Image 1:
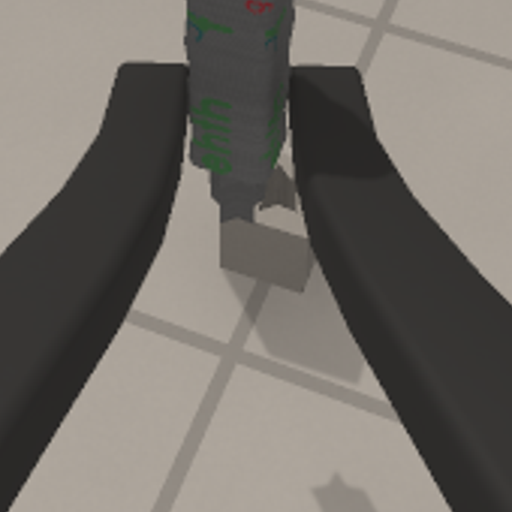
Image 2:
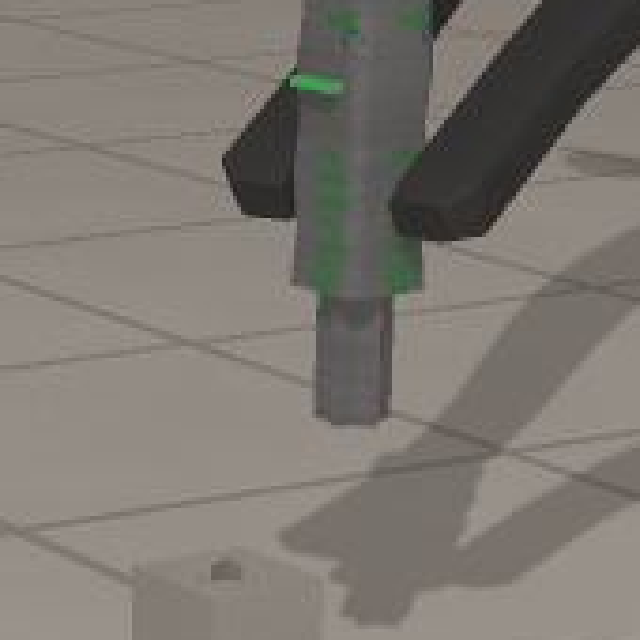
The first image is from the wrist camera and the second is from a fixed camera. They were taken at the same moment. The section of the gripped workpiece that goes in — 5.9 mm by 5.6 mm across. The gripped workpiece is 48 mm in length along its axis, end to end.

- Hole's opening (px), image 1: [278, 189]
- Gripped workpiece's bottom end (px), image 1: [237, 205]
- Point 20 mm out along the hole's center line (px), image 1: [285, 80]
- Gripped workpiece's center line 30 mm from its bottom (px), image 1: [240, 9]
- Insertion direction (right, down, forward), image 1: [-0.02, 0.61, 0.79]
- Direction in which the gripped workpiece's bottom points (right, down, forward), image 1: [-0.02, 0.61, 0.79]
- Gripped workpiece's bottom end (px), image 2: [352, 420]
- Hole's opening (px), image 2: [227, 571]
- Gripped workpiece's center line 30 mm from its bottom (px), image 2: [365, 30]
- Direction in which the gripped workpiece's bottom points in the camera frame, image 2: [0.01, 0.95, 0.32]
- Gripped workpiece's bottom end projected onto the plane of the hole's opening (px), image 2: [347, 555]
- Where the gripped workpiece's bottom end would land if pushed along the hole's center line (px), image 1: [236, 258]
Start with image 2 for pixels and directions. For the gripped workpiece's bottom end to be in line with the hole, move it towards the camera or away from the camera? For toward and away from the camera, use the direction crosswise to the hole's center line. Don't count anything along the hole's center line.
Towards
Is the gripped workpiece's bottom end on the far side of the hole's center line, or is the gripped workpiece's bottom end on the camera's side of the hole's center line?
Far side
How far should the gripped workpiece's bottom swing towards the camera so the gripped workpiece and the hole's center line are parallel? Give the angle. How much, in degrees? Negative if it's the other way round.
0
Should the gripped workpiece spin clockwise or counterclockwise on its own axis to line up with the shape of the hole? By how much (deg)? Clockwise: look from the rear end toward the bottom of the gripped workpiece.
Clockwise, 1°
